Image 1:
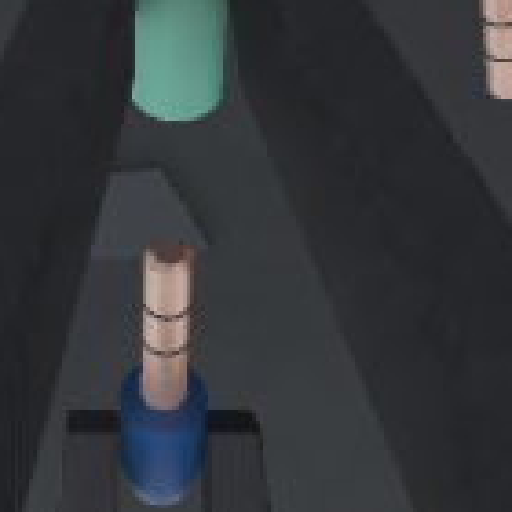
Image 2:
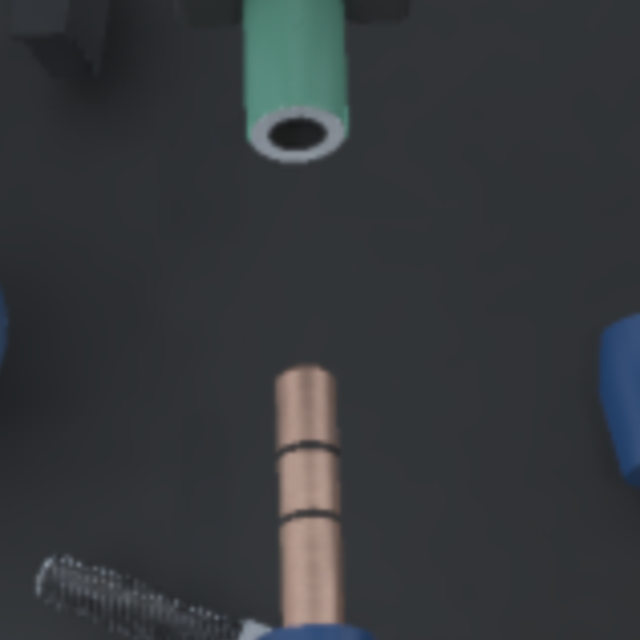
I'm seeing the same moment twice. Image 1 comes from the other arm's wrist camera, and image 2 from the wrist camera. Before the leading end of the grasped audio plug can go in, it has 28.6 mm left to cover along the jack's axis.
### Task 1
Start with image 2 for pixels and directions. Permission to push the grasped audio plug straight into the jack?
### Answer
Yes. It's lined up and straight, so push it straight in.
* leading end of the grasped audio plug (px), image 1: (169, 252)
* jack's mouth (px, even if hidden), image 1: (175, 91)
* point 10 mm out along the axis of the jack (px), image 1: (173, 150)
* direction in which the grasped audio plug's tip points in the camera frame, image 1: [0.00, -0.79, -0.61]
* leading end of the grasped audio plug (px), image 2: (305, 374)
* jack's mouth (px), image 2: (297, 134)
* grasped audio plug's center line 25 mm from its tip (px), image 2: (312, 597)
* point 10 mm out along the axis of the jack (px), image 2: (300, 216)
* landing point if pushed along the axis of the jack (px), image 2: (297, 134)
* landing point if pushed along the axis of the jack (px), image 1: (175, 91)
